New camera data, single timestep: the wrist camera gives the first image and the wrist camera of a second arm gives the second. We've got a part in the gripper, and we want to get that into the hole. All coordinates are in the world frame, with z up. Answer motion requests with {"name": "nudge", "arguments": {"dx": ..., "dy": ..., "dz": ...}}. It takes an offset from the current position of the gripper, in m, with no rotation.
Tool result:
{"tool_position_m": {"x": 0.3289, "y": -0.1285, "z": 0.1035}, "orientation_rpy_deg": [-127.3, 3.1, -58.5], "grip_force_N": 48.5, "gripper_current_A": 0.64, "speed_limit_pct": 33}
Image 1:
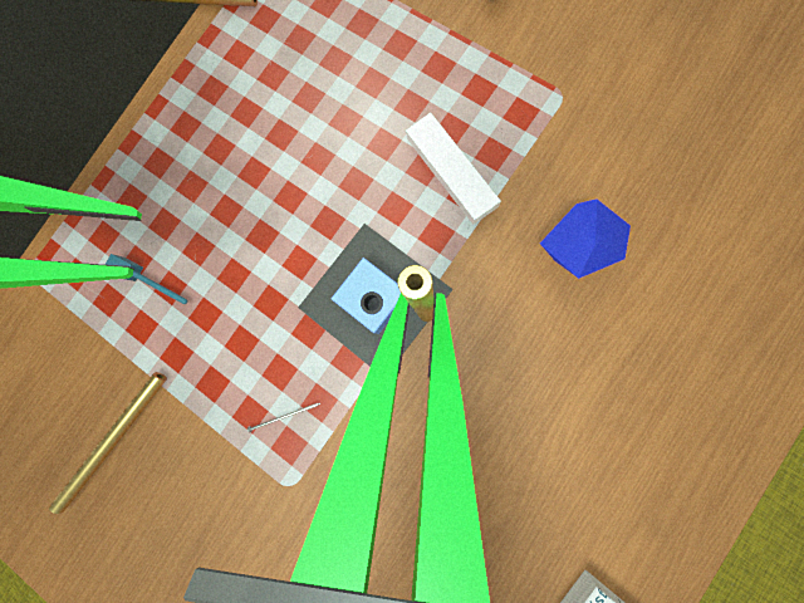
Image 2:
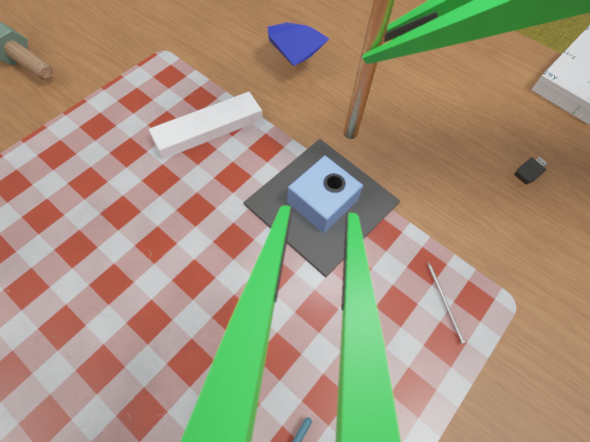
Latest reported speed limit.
33%
